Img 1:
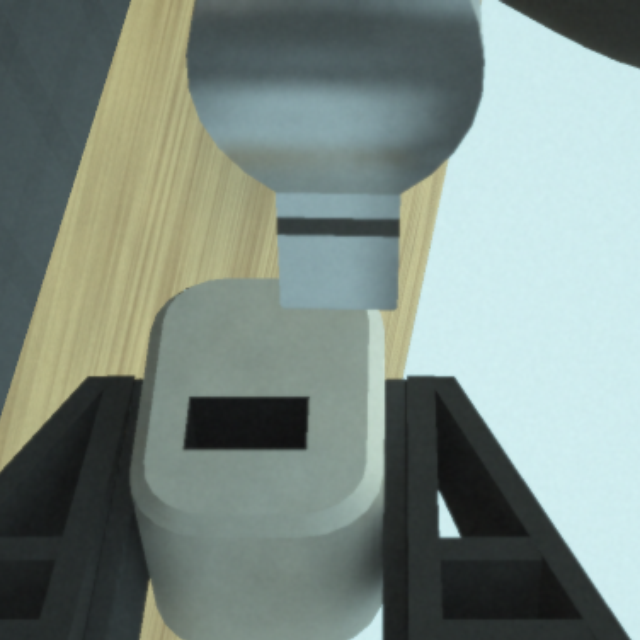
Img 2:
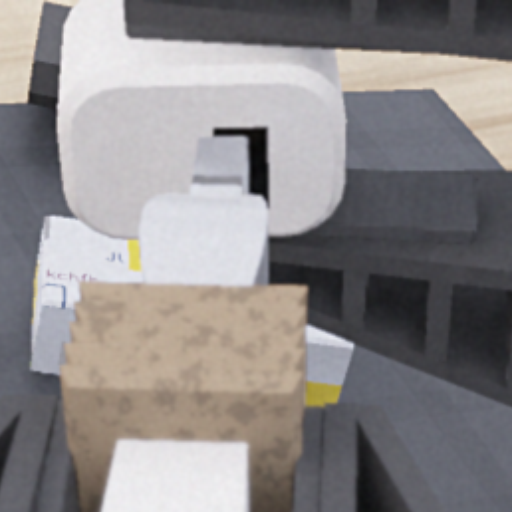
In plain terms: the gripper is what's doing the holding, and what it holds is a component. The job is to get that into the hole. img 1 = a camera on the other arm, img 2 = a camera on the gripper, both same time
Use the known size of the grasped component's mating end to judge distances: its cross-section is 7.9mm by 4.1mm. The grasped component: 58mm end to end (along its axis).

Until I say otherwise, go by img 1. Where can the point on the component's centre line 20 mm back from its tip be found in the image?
[337, 27]
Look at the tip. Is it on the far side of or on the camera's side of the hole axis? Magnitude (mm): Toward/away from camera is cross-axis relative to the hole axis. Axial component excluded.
far side, 1.0 mm
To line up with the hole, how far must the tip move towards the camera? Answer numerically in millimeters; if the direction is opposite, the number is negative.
1.0
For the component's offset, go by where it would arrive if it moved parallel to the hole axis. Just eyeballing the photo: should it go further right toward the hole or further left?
It should go further left.
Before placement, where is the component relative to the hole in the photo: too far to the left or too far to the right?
It's too far to the right.
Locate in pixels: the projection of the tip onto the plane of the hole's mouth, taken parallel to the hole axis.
[344, 405]
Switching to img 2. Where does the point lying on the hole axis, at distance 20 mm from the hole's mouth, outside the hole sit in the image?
[249, 303]
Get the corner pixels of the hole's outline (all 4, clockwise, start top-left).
[211, 127], [269, 126], [269, 209], [214, 211]
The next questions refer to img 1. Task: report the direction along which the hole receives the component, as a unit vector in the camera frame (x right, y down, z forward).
[0.00, 0.63, 0.77]
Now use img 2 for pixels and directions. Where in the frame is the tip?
[224, 175]
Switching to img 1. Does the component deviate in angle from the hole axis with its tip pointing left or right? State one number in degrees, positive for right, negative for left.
-2
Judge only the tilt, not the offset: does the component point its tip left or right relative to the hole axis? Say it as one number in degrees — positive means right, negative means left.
-2
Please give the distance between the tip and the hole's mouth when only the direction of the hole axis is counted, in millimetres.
11.8 mm
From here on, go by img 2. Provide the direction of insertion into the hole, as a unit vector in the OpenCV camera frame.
[-0.06, -0.71, 0.71]
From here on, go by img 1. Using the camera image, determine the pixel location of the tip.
[339, 291]
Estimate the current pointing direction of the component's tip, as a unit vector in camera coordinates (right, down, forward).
[-0.02, 0.70, 0.71]
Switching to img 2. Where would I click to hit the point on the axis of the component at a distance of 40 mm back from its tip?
[185, 496]
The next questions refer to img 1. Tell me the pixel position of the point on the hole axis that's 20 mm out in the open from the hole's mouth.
[222, 218]
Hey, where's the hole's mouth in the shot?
[247, 423]
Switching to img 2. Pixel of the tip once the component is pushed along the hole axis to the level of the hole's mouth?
[220, 101]
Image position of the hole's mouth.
[241, 169]
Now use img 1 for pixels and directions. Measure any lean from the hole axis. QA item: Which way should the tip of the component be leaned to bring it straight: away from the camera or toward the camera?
The tip should be leaned 5° away from the camera.
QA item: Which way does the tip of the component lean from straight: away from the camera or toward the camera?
The tip leans 5° toward the camera.
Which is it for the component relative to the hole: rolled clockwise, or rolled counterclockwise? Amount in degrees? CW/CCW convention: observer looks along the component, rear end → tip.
0°
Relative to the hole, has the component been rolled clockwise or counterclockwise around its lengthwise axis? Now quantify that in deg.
0°
